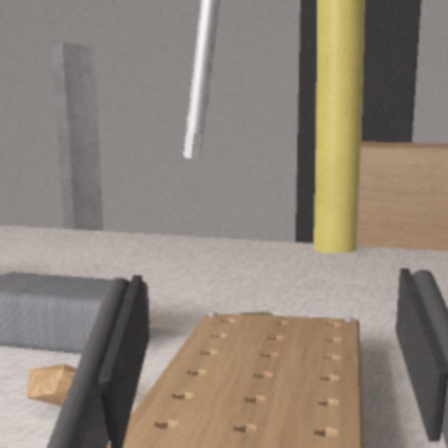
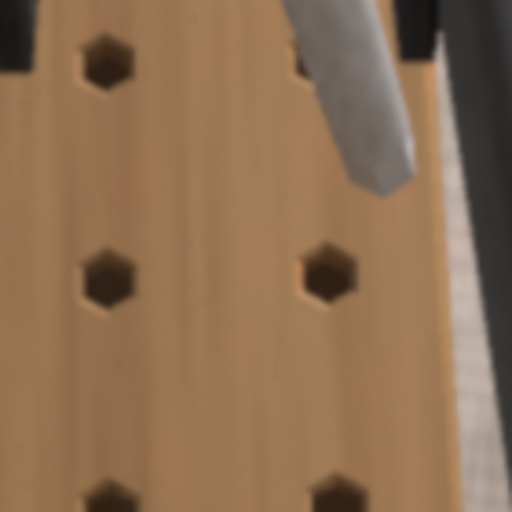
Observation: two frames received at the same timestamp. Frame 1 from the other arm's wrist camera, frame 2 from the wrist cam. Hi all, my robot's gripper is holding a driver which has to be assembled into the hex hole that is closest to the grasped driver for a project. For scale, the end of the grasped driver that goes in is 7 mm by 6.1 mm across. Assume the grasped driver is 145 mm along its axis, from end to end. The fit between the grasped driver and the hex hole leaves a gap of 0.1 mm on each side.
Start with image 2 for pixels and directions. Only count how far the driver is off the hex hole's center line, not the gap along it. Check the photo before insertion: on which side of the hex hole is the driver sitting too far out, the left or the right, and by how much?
The right, 2.1 mm
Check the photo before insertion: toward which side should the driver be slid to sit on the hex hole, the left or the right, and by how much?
The left, 2.1 mm
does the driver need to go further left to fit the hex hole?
yes
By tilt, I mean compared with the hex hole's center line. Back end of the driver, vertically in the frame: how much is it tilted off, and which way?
4°, up
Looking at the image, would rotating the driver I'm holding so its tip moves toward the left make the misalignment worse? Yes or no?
No
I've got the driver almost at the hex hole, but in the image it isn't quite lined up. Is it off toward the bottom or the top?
bottom
